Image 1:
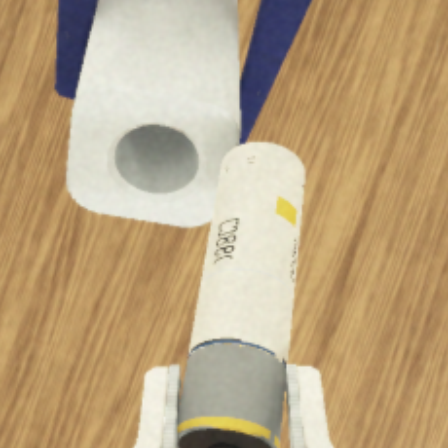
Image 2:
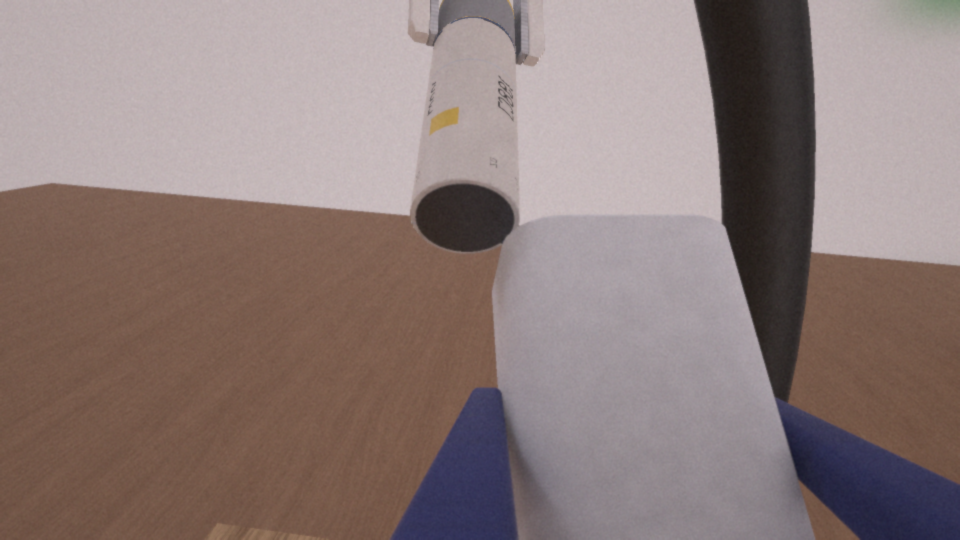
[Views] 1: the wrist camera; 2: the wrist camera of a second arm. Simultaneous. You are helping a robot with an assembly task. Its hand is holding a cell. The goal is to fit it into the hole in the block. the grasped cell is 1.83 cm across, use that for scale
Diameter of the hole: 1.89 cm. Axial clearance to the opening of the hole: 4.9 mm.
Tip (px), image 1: [263, 171]
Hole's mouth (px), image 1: [156, 164]
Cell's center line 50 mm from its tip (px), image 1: [236, 373]
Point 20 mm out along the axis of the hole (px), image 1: [150, 224]
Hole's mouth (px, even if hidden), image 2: [590, 264]
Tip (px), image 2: [464, 220]
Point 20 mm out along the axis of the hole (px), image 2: [576, 172]
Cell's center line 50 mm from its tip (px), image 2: [474, 54]
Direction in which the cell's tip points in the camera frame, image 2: [-0.02, 0.79, -0.61]
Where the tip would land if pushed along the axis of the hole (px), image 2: [465, 246]
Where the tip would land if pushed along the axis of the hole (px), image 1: [262, 157]
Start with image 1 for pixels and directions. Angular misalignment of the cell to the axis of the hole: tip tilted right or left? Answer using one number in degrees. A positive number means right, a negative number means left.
+7
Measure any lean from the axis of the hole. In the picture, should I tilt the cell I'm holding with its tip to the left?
Yes
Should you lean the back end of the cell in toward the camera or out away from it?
toward
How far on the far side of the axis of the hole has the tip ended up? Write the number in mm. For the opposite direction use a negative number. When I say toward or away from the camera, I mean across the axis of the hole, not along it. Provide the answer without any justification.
-3
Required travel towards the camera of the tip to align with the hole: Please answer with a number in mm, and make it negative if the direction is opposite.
-3
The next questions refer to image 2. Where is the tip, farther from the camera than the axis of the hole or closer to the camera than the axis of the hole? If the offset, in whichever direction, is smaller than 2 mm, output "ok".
Closer
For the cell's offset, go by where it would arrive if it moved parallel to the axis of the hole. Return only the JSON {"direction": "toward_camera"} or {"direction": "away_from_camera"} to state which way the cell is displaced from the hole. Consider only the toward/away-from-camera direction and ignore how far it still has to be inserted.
{"direction": "toward_camera"}
